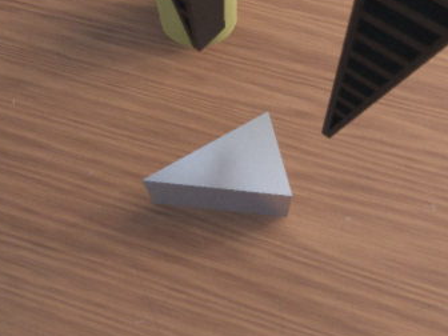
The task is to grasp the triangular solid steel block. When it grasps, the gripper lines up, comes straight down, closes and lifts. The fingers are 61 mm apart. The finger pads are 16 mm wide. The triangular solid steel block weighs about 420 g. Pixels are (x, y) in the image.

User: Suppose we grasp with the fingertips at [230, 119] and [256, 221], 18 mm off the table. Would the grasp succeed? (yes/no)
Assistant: yes
